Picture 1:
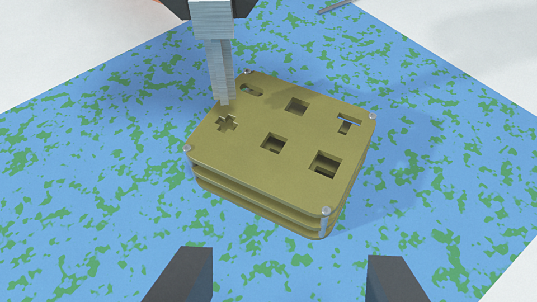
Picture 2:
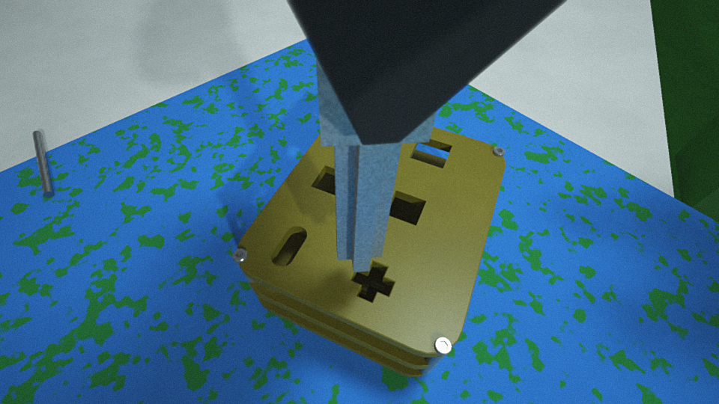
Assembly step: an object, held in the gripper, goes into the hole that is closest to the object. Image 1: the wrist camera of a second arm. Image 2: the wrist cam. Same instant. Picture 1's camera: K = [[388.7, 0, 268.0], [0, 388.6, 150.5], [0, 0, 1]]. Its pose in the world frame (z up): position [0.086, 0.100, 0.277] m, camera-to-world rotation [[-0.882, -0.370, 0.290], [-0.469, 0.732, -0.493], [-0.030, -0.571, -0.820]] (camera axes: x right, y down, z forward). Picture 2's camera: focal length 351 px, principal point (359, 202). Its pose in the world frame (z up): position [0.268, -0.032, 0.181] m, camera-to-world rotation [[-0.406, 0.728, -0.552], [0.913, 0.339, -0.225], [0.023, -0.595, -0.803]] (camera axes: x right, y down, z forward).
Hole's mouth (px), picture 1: (226, 123)
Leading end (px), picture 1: (225, 96)
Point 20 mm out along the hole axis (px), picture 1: (223, 106)
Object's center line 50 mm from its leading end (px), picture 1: (217, 43)
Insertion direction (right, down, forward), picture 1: [0.03, 0.57, 0.82]
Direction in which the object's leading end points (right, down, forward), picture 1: [0.00, 0.56, 0.83]
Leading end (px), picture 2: (358, 251)
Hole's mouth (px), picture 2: (372, 280)
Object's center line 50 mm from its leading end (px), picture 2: (366, 150)
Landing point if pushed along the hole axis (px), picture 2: (357, 278)
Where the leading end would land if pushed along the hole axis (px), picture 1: (228, 117)
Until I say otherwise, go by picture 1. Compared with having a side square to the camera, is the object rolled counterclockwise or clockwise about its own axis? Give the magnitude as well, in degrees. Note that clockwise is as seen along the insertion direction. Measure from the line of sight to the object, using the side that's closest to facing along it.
Clockwise, 8 degrees
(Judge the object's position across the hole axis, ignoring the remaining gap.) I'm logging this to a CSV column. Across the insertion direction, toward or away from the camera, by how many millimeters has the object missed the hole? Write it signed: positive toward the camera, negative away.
-5.7
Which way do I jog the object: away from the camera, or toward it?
toward
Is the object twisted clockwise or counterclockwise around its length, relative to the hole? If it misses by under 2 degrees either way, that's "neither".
Counterclockwise
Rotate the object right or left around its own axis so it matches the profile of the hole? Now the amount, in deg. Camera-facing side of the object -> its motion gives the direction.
Left, 30 degrees
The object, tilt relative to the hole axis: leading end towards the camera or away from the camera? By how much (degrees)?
Away, 1 degree
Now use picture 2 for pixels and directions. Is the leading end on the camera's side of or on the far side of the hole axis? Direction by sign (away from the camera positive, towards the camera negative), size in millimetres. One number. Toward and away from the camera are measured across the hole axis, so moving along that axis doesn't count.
+0.3
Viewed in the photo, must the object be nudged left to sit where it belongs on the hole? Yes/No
No
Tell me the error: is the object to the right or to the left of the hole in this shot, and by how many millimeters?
To the left, 6.2 millimeters
